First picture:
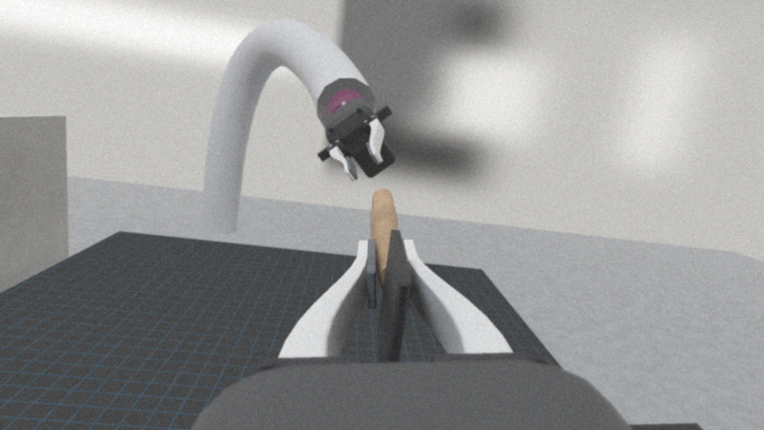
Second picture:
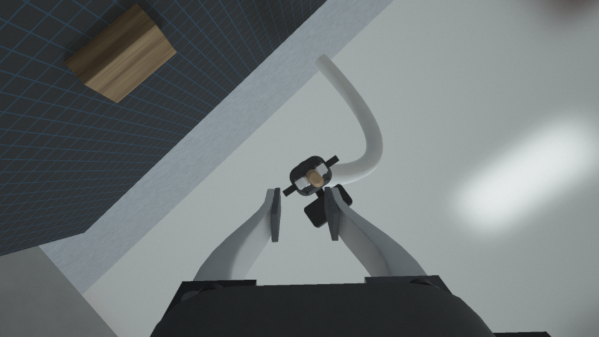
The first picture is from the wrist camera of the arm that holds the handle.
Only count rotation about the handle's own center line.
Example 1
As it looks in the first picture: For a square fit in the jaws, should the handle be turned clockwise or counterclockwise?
counterclockwise

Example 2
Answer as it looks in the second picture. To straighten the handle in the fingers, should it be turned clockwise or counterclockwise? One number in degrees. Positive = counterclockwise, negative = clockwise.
-8.5
